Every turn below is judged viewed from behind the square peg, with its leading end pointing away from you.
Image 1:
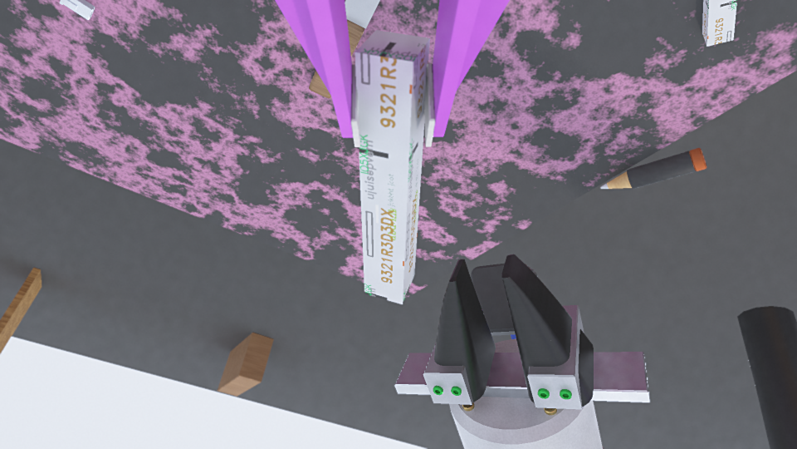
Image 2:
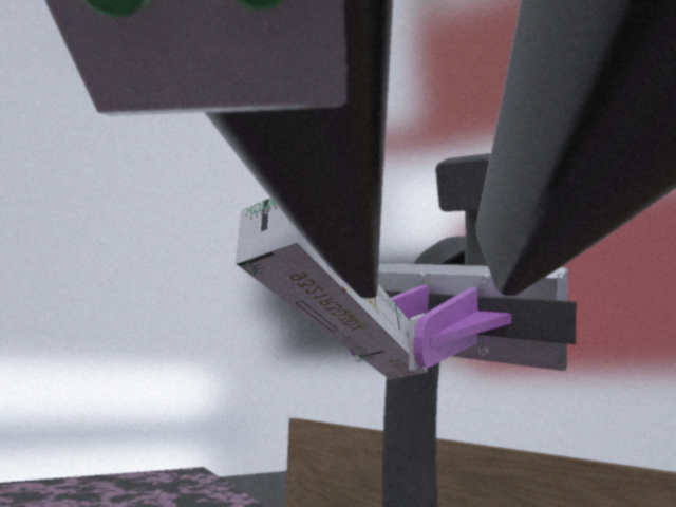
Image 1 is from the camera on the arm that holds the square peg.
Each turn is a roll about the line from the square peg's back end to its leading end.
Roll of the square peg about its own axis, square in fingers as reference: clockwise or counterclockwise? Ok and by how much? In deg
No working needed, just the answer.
20° clockwise
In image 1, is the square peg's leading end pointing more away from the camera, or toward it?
Away
